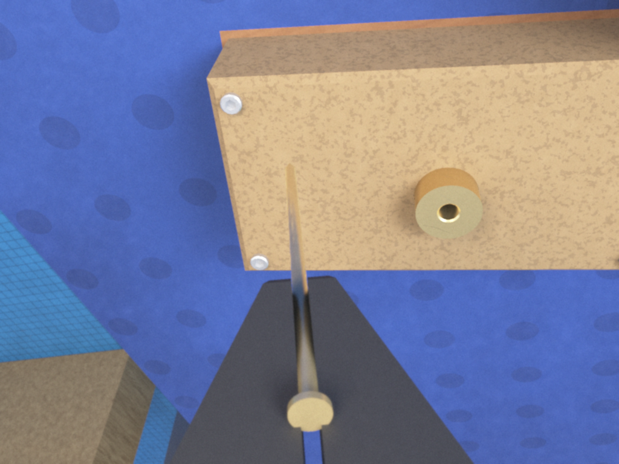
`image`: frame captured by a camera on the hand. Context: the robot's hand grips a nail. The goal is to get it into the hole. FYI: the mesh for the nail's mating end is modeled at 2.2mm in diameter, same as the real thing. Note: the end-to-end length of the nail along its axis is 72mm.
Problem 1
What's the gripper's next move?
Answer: Swing the nail's rear end 9.2° left and 9.2° farther from the camera, pivoting on its tip. Shift the nail 35.9 mm right and 21.1 mm farther from the camera. Then slide it straight in.
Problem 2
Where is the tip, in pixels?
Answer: (289, 163)
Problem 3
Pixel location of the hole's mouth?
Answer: (448, 212)
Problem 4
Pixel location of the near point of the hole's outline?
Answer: (449, 204)
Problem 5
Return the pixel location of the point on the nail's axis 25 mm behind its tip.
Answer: (294, 217)
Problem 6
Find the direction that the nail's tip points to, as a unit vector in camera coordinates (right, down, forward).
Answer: [-0.06, -0.47, 0.88]
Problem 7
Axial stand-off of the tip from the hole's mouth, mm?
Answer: 12.0 mm
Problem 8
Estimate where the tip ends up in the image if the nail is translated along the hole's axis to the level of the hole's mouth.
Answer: (295, 136)
